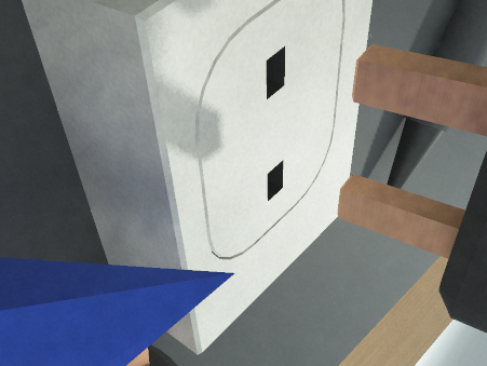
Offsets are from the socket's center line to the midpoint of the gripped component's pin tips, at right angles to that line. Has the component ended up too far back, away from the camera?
No
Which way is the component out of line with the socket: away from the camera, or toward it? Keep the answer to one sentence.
It is out of line toward the camera.
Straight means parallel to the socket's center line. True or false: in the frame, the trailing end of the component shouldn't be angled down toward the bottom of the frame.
False
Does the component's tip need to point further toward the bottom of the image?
No
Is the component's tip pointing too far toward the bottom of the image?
Yes
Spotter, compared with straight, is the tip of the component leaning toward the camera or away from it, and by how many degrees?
Toward the camera, 5°
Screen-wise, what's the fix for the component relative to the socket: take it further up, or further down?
Take it further down on the screen.
